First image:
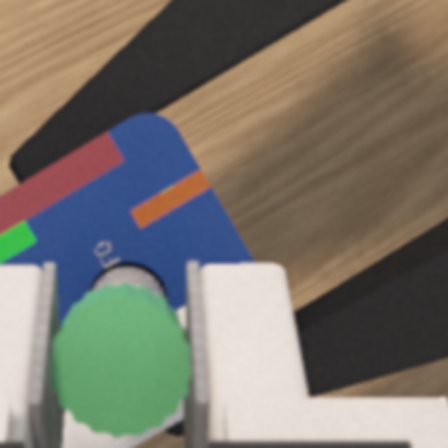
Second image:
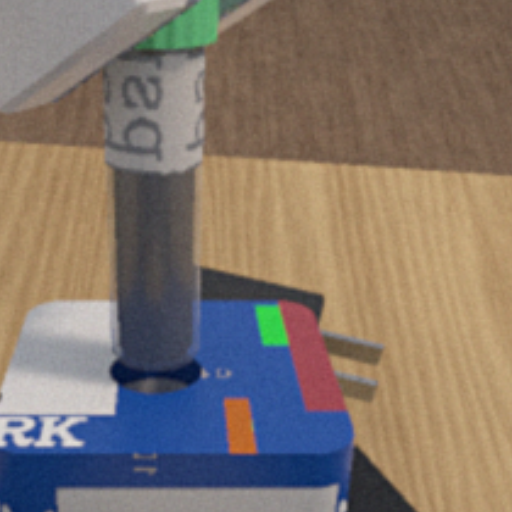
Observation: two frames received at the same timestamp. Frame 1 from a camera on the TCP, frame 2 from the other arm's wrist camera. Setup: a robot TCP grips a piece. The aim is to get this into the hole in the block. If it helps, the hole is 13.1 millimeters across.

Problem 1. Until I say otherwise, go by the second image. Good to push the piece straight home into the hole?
Yes. It's lined up and straight, so guide it straight in.
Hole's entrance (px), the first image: (127, 302)
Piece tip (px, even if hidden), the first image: (127, 304)
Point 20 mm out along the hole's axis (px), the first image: (126, 318)
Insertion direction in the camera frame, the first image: [0.02, -0.09, 1.00]
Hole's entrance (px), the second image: (155, 370)
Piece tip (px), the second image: (155, 352)
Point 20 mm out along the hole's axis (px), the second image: (154, 235)
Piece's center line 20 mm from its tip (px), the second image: (154, 214)
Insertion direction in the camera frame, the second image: [0.00, 0.89, 0.45]
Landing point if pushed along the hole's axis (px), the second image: (155, 369)
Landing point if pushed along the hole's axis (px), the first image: (127, 302)
